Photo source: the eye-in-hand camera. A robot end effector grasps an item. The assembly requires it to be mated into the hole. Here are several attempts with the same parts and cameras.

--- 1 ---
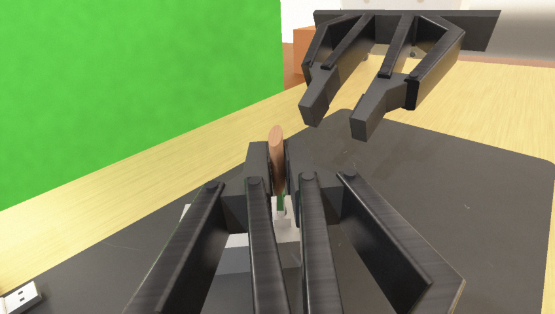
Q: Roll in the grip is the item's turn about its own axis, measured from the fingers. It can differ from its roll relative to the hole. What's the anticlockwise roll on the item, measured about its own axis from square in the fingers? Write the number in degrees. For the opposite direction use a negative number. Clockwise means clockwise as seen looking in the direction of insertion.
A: -9

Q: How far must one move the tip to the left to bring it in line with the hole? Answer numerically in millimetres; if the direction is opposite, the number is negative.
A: 0.0

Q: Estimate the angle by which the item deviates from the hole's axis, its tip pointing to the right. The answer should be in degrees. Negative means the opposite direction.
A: 1

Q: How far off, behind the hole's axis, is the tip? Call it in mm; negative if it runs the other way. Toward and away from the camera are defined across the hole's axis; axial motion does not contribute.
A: -1.3

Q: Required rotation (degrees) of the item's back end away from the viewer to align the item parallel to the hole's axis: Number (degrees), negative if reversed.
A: 2

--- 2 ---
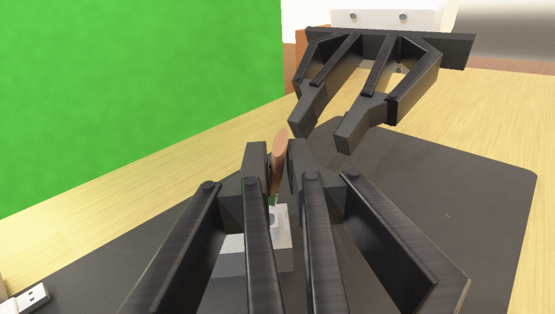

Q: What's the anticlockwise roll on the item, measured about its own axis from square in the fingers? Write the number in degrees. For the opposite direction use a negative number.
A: -17

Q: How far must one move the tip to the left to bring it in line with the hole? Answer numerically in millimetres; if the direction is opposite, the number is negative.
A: 2.1

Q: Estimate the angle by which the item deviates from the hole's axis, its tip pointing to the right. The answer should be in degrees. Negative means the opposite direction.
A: -7

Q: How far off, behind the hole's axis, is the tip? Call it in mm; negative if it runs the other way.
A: 0.0

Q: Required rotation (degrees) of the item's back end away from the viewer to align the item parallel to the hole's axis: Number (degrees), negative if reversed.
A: 14

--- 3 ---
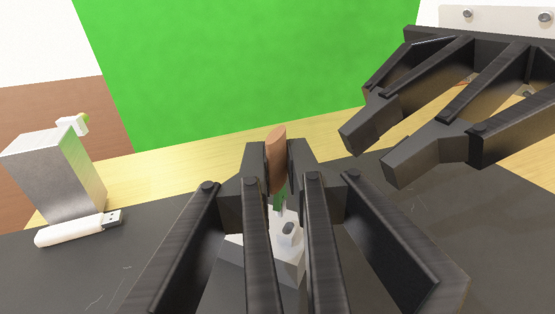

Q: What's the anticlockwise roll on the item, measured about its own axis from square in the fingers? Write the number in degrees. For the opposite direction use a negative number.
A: -26

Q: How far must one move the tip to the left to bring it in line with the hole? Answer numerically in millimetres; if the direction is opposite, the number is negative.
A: -3.5

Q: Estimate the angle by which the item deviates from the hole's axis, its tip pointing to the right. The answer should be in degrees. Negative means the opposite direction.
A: 0

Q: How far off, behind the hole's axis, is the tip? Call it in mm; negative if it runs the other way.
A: 0.7

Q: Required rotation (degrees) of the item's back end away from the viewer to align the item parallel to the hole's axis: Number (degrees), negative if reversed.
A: 0

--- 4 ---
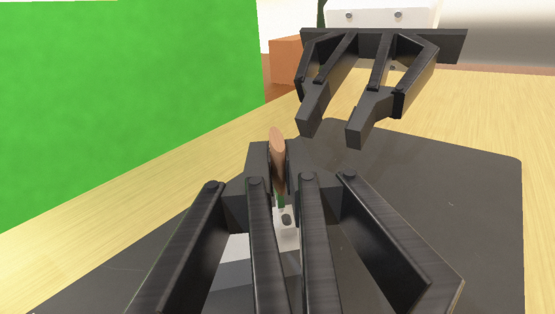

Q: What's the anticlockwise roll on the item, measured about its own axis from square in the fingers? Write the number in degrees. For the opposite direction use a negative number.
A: 6

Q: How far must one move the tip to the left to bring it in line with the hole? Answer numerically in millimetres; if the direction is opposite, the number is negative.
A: -3.4

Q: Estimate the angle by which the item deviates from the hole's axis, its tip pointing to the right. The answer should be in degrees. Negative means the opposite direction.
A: -1

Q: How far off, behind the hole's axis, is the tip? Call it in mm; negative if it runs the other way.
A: 0.8

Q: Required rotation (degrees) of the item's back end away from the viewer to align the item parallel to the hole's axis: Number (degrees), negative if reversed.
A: 10

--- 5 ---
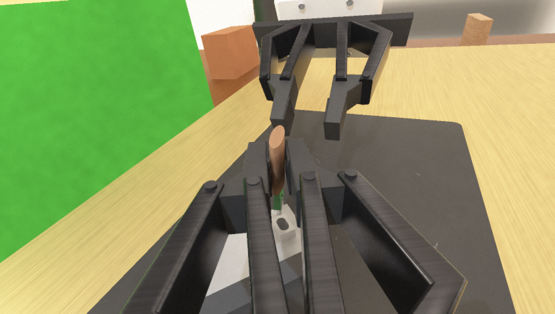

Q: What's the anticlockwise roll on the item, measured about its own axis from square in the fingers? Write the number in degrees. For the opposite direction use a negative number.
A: -13

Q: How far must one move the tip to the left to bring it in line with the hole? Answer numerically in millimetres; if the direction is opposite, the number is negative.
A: -0.9

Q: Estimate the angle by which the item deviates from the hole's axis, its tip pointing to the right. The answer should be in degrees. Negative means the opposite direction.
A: -5

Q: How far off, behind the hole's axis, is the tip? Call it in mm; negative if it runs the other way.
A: 2.8

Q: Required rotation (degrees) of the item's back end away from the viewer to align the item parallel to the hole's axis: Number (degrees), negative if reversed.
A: 3

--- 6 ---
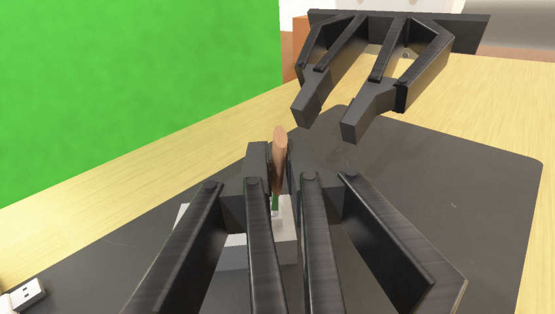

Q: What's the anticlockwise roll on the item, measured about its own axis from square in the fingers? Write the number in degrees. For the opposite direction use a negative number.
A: 0

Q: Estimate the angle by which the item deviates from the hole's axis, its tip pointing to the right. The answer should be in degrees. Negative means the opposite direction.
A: -7

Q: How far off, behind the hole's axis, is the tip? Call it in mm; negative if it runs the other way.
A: -4.2

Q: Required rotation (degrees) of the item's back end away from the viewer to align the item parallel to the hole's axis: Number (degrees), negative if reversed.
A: 1

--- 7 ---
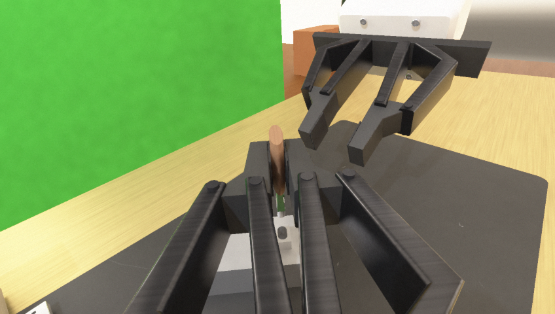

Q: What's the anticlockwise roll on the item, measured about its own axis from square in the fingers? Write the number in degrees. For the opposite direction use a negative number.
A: 0

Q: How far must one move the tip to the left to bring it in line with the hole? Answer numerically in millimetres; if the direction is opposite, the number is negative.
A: 0.0

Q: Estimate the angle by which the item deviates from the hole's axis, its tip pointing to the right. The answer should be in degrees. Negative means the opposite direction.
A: 0

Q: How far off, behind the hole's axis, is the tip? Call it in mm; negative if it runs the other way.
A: 0.0

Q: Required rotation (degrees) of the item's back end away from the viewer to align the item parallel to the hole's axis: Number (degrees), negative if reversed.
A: 0

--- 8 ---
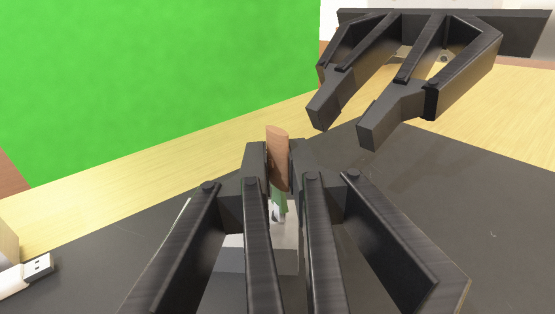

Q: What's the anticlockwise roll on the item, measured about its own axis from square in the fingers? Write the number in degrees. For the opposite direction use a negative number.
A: 24

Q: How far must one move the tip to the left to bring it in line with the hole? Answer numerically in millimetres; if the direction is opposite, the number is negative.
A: 1.6

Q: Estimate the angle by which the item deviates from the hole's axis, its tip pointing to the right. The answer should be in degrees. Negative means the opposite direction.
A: -1

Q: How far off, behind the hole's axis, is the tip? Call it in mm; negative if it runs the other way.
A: -3.3

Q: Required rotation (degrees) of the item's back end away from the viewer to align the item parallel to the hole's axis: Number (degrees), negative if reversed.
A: -9
